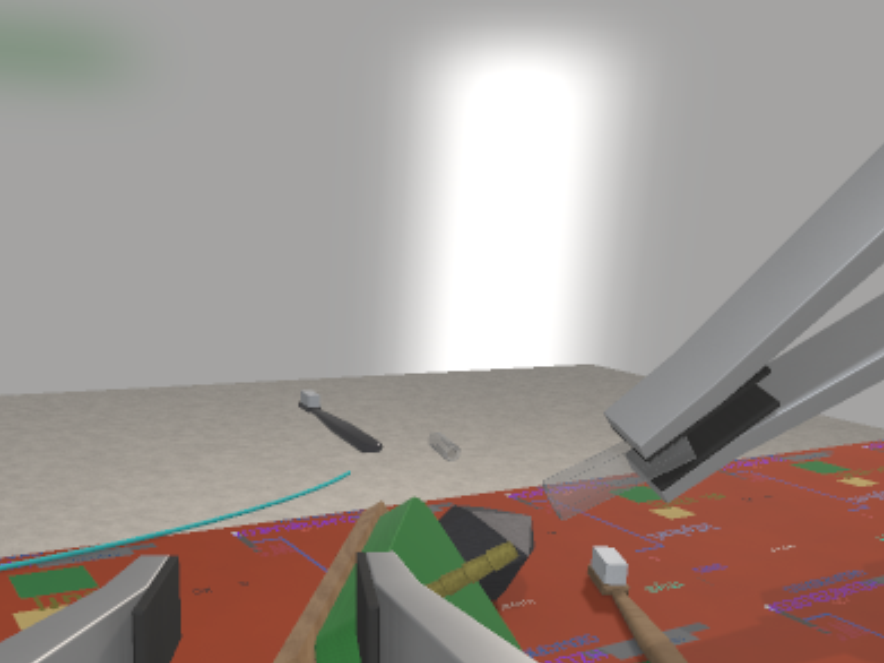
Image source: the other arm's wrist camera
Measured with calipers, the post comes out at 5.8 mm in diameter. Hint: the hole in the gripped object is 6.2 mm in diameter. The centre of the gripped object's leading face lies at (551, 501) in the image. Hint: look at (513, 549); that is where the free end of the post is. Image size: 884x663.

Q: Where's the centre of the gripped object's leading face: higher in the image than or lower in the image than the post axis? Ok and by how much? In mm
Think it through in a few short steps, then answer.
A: Leading end at (551, 501), post at (513, 549)
Gap along the axis ≈ 13.5 mm
Pushed straight on, it lands at (506, 526)
Its miss has a component of 23.3 px up in the image
Scale that way ≈ 3.94 px/mm
Offset = 23.3 / 3.94 = 5.9 mm
So: 5.9 mm higher
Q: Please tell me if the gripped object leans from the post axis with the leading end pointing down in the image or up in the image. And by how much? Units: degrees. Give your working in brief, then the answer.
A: Leading end at (551, 501)
30 mm back along its center line: (662, 448)
If it were straight, that would be at (658, 441)
The difference has a component of 7.2 px down in the image
At about 4.09 px/mm, that's 7.2 / 4.09 = 1.8 mm
Its tail end leans asin(1.8 / 30) = 3° that way, so its leading end points up in the image
So: 3 deg up
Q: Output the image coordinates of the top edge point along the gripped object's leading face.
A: (541, 481)
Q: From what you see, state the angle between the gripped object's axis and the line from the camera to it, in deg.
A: 83
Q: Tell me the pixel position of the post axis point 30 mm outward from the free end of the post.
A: (620, 490)
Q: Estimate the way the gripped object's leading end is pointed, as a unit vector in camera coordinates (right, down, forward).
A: [-0.84, 0.45, 0.29]
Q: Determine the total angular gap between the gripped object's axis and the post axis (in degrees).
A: 3
